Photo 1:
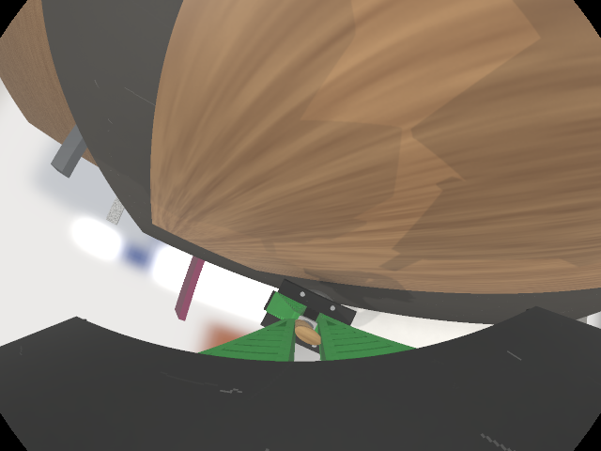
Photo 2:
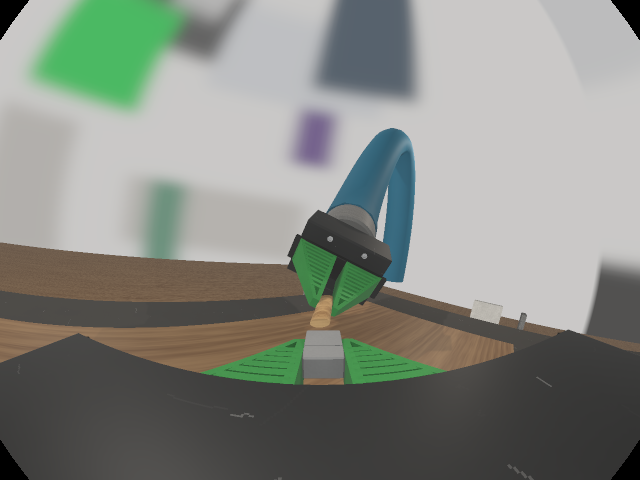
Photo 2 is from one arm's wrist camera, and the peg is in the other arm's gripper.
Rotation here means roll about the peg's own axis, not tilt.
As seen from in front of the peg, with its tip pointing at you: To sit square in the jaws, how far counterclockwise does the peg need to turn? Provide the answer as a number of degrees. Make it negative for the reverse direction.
-32

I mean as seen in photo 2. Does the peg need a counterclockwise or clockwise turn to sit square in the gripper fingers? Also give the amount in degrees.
Clockwise, 32 degrees
